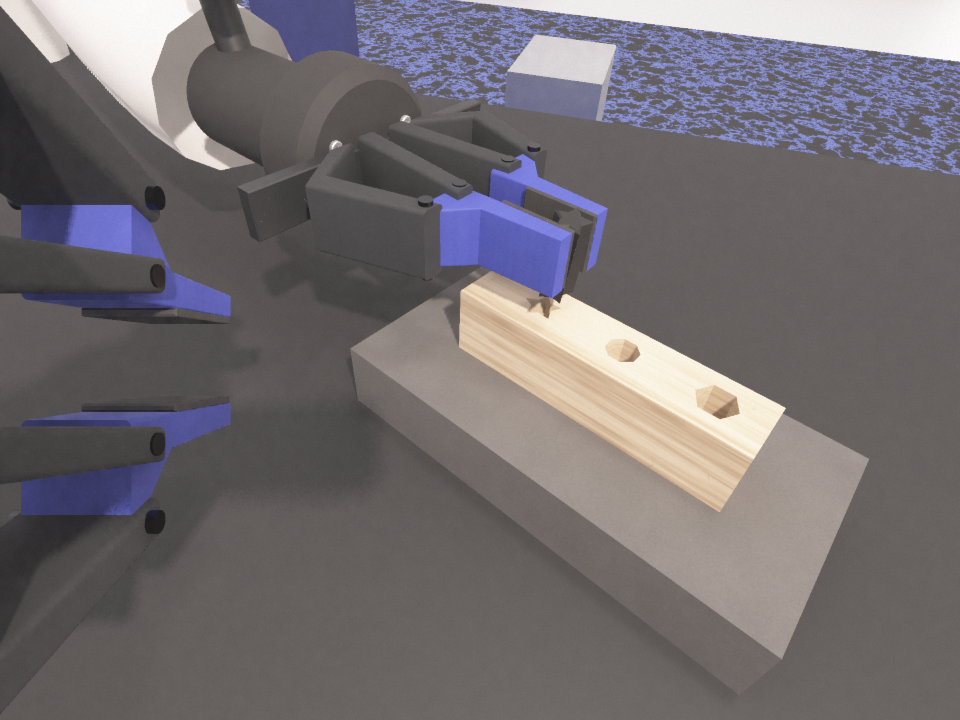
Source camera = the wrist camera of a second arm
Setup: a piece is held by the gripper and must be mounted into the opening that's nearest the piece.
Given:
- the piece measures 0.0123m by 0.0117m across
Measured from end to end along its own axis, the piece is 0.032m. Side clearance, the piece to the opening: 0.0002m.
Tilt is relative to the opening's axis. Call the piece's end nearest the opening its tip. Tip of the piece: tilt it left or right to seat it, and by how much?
Right by 3.2°
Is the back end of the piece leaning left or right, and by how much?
Right, 3.2°
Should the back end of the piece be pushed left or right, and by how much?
Left, 3.2°
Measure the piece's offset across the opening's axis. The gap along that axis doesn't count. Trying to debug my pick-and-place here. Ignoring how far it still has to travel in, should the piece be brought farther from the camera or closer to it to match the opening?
Closer
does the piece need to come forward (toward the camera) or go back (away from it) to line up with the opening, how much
forward, 1.2 mm
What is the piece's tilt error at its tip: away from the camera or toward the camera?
The tip is off by 10.4° away from the camera.
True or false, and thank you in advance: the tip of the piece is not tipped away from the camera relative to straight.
False
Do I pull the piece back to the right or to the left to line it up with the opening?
left
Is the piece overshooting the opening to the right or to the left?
right
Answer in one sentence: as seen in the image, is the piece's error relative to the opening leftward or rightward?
Its error is rightward.
